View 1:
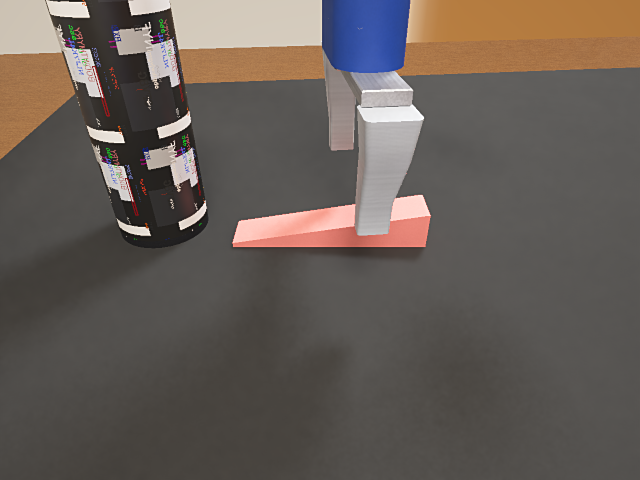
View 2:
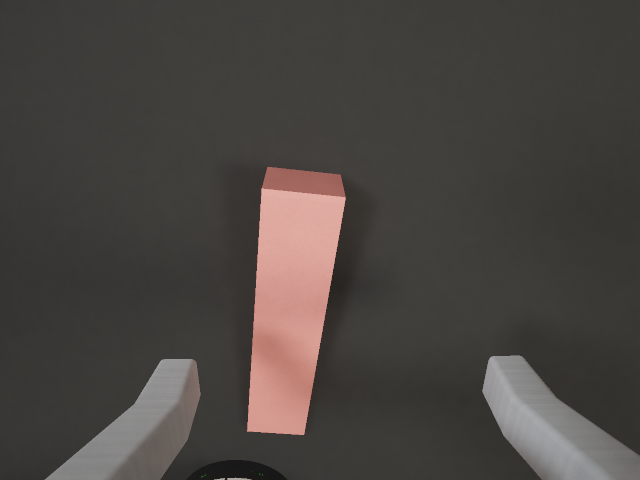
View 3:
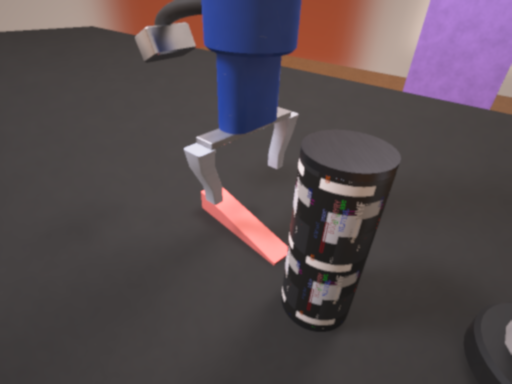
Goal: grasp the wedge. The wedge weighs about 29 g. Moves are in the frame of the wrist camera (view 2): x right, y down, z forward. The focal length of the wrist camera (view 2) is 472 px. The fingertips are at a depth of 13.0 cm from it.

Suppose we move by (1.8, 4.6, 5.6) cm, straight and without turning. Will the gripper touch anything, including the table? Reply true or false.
false
